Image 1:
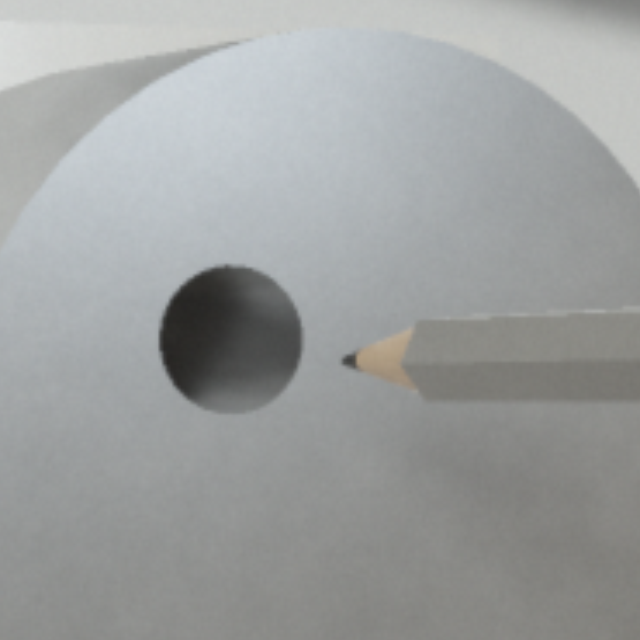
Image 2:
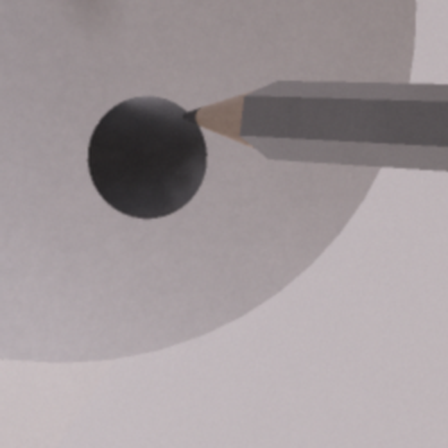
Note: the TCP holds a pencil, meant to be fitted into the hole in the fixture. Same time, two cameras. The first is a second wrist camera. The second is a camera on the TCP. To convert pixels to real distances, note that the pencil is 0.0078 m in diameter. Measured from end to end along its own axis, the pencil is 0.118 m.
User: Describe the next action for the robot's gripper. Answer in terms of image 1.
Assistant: Swing the pencil's back end 2 degrees away from the camera, pivoting on its leading end. Move the pencil 4.3 mm toward the camera. Then slide it straight in.
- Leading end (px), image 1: (345, 361)
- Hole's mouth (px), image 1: (233, 339)
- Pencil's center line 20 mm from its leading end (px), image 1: (474, 358)
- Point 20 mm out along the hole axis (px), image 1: (360, 339)
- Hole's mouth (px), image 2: (149, 157)
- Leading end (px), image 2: (185, 116)
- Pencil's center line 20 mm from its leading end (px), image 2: (302, 121)
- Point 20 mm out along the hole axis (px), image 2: (254, 157)
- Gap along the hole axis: 10.7 mm
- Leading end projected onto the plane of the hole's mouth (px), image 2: (131, 117)
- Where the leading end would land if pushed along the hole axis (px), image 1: (278, 360)

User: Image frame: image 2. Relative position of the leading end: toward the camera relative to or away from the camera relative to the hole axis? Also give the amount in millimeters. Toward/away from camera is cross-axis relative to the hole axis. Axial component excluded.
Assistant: 1.9 mm toward
